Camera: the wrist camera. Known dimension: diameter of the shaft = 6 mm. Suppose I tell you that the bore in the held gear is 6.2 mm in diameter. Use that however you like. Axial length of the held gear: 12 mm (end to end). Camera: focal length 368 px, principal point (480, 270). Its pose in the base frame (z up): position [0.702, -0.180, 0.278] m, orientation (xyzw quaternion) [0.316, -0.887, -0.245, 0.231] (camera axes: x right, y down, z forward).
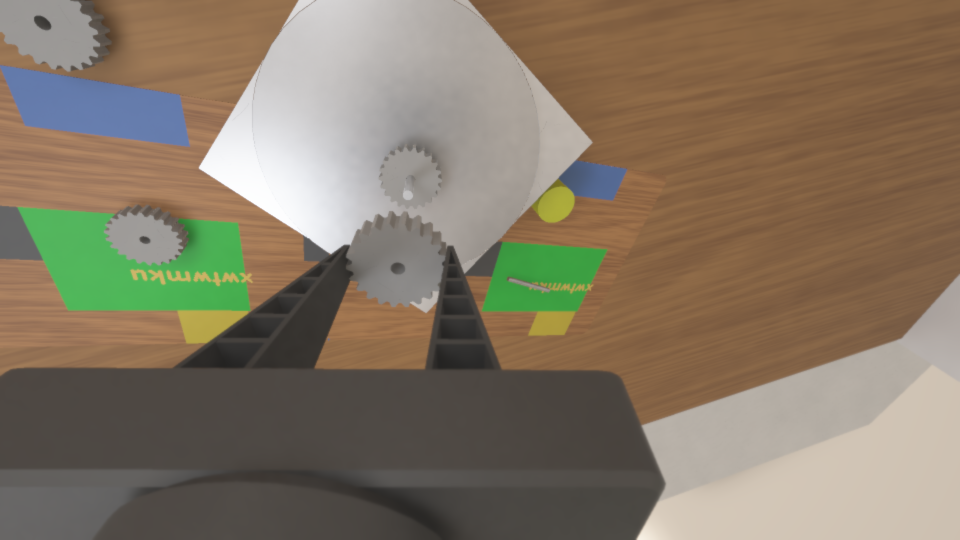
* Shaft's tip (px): (407, 195)
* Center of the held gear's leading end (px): (400, 254)
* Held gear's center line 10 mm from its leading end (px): (398, 266)
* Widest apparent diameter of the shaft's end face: 10 px
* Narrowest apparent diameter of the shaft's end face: 9 px
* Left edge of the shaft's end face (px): (402, 194)
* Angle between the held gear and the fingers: 5 degrees
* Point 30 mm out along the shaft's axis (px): (404, 212)
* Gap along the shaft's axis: 66.6 mm
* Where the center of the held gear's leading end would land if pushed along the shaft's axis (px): (408, 205)
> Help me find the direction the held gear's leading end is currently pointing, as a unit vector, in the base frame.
[-0.16, -0.08, -0.98]
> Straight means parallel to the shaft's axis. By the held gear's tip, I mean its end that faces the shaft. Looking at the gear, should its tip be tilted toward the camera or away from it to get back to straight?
away
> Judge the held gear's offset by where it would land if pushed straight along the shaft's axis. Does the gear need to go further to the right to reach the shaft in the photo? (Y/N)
N
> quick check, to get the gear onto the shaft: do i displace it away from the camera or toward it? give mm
toward the camera, 6.0 mm
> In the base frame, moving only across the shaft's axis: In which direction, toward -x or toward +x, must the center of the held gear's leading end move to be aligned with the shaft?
+x
